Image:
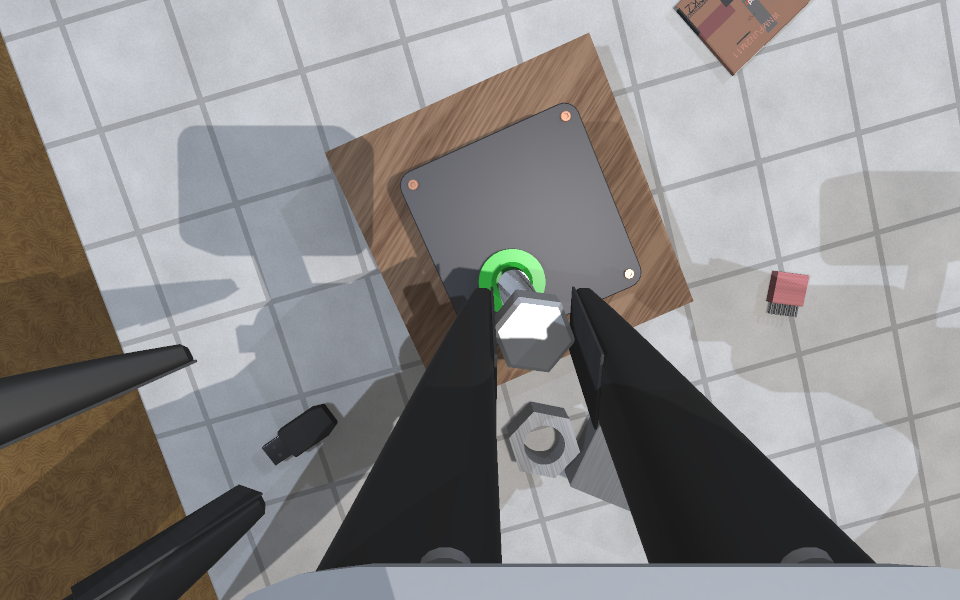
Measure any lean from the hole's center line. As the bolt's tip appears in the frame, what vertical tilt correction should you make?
Tip tilted down
